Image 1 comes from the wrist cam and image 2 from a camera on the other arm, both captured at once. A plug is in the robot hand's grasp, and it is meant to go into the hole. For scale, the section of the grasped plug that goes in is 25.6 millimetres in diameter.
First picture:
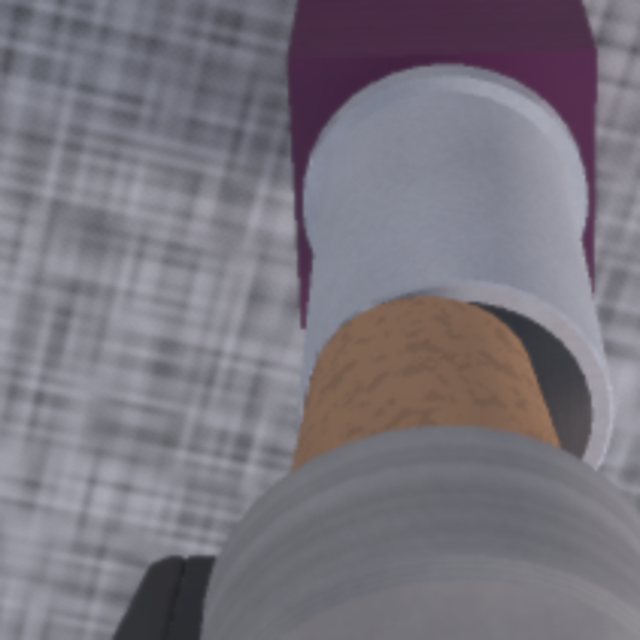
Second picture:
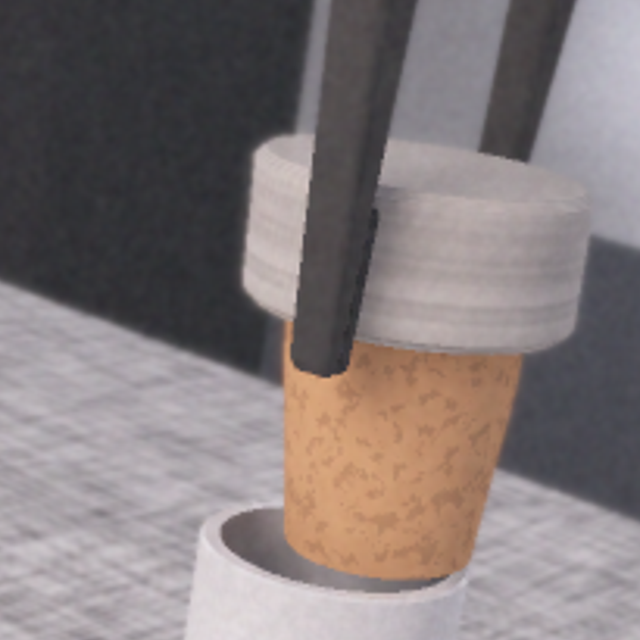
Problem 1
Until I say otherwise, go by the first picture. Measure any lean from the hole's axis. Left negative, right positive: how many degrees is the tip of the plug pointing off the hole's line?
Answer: -2°
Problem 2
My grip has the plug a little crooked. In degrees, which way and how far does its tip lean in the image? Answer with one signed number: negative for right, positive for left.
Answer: 2°
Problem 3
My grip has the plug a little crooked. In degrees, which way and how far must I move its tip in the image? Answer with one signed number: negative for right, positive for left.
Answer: -2°
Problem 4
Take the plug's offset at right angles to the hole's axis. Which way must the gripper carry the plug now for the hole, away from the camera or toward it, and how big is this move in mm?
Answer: Away from the camera, 4 mm.
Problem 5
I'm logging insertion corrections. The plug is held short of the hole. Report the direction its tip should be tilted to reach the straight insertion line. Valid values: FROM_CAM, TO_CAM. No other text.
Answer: FROM_CAM
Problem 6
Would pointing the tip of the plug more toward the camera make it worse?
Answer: Yes
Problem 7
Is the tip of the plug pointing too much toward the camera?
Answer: Yes
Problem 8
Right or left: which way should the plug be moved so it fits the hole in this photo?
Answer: right
